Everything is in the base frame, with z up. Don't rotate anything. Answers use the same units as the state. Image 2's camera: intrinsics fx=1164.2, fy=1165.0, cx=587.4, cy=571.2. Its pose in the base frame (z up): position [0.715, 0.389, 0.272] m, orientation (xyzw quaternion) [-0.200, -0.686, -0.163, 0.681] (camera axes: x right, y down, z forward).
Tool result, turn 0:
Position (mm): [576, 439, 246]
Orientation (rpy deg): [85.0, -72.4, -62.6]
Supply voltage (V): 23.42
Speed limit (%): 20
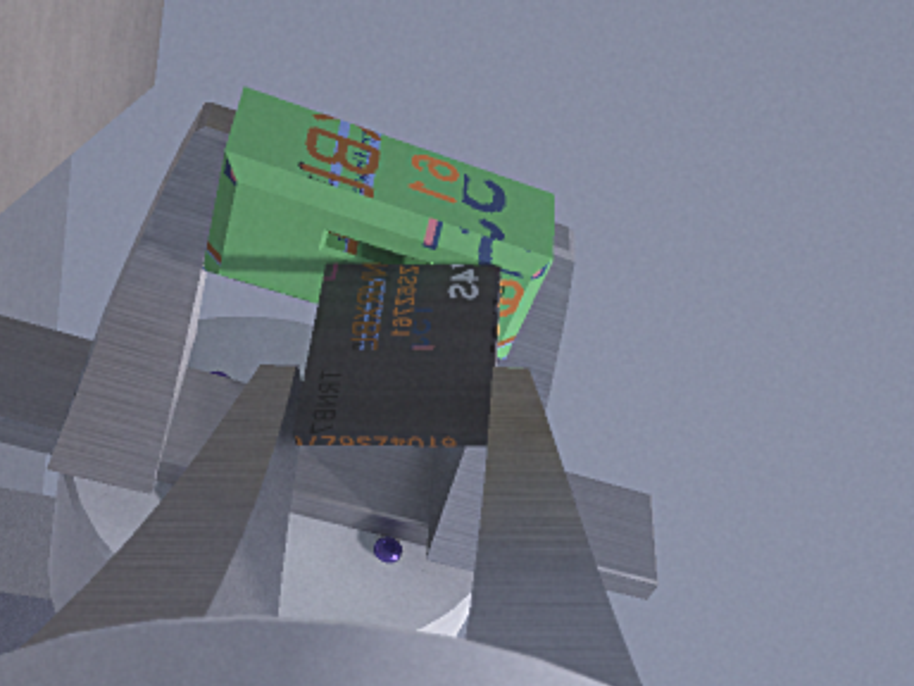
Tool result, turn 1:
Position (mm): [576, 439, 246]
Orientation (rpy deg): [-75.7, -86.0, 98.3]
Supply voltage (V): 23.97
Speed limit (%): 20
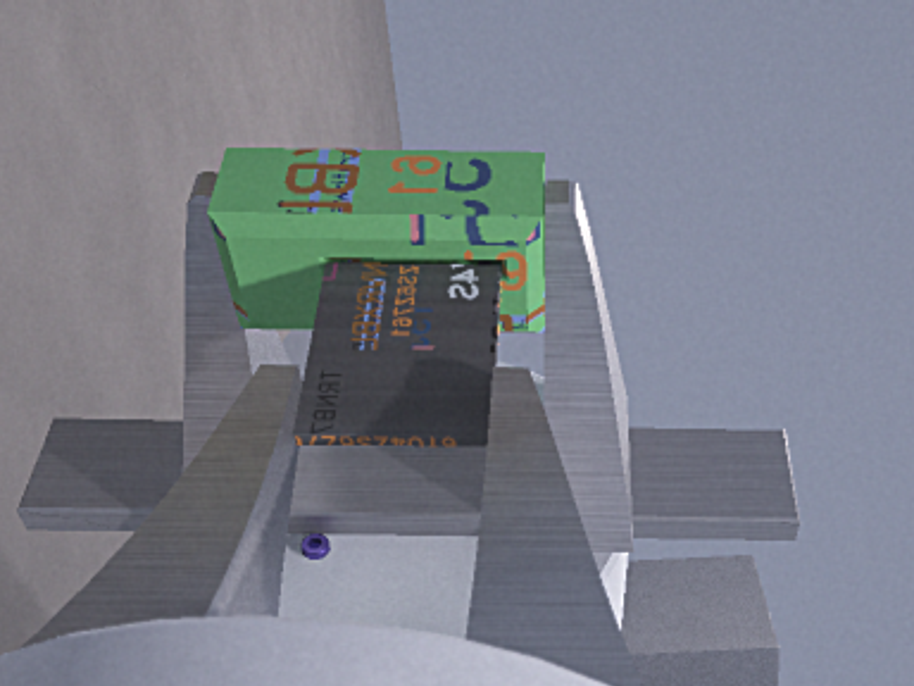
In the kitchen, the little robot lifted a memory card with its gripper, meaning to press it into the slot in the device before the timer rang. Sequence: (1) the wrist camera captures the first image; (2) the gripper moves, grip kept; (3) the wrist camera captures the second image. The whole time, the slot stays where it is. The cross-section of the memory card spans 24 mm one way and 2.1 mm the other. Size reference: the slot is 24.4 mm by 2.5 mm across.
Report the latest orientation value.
[-75.7, -86.0, 98.3]
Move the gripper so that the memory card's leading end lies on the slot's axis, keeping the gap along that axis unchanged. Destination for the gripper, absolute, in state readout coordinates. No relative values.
[576, 439, 246]
